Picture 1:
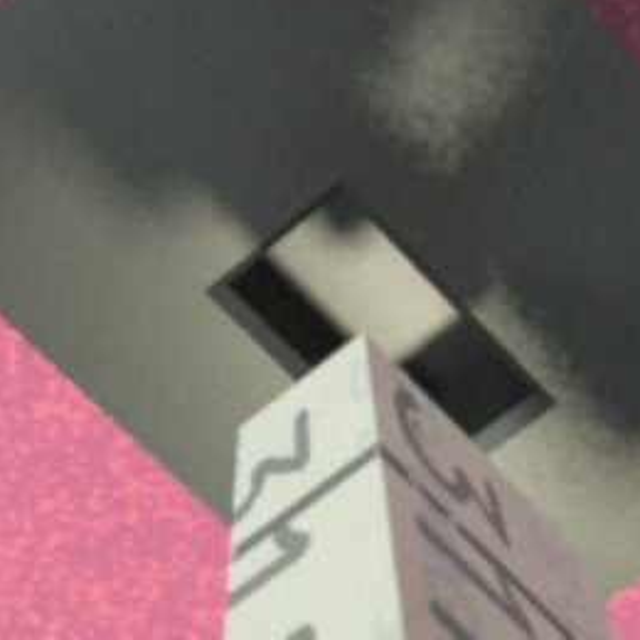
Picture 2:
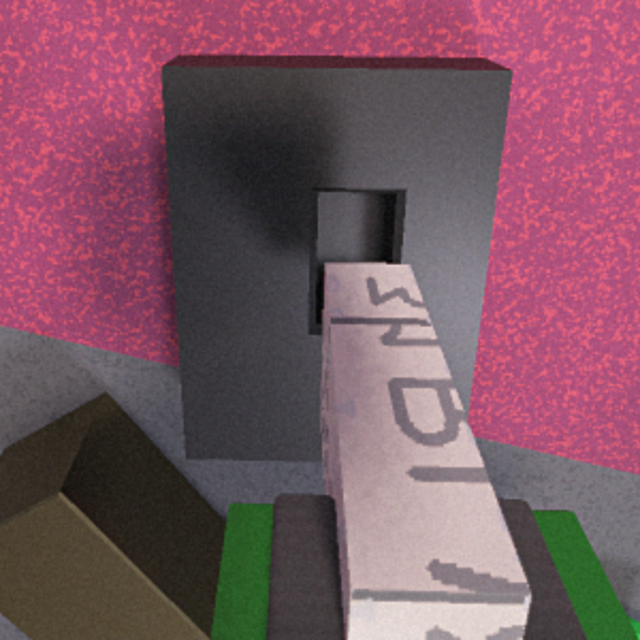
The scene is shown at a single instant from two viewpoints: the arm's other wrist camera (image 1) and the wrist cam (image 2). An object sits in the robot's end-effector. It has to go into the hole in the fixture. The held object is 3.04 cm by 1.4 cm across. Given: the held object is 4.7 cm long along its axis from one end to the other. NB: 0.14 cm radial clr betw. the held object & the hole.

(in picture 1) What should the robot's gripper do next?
It's lined up and straight, so guide it straight in.
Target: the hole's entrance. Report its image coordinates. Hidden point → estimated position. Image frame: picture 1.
(383, 348)
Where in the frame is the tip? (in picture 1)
(416, 494)
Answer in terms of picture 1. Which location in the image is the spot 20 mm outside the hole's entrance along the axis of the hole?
(403, 471)
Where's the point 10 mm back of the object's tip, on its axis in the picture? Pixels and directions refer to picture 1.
(432, 583)
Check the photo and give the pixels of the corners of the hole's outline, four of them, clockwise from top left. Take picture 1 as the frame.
(225, 292), (342, 198), (537, 402), (422, 486)
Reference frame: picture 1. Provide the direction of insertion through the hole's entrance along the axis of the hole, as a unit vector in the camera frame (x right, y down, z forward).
[0.02, -0.28, 0.96]
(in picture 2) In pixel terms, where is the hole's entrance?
(355, 265)
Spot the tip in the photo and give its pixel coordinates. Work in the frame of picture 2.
(362, 340)
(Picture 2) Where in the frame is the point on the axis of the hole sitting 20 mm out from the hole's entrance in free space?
(366, 325)
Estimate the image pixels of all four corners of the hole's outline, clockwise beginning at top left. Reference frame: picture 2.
(318, 195), (398, 196), (388, 330), (315, 329)
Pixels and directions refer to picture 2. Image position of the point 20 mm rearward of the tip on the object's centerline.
(379, 440)
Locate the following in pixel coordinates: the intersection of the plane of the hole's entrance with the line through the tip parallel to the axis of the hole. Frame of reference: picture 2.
(350, 265)
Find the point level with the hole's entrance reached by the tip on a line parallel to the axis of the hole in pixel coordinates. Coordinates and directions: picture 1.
(390, 342)
